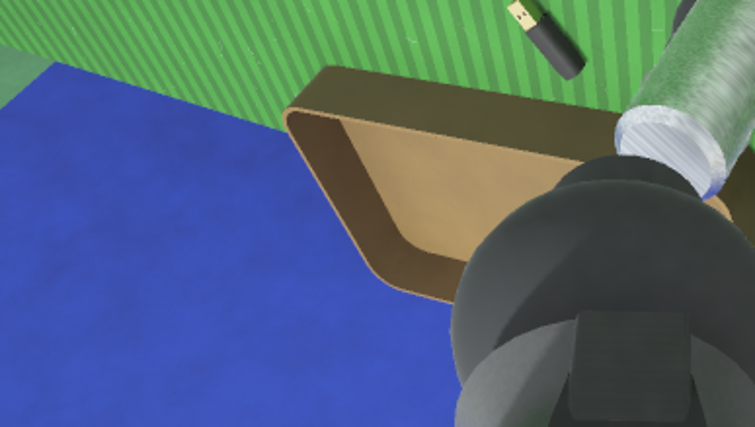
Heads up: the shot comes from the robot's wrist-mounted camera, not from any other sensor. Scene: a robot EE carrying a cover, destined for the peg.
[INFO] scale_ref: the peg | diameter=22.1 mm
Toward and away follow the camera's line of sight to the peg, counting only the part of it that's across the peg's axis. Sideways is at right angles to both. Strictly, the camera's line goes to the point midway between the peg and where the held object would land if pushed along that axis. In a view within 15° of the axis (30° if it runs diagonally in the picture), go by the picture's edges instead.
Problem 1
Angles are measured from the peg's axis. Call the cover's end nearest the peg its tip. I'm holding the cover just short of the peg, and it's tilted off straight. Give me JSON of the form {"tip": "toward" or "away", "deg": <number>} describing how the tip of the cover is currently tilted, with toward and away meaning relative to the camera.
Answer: {"tip": "away", "deg": 23}
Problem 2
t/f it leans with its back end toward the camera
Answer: true
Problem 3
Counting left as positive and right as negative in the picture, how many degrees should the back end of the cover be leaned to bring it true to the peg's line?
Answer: 15°
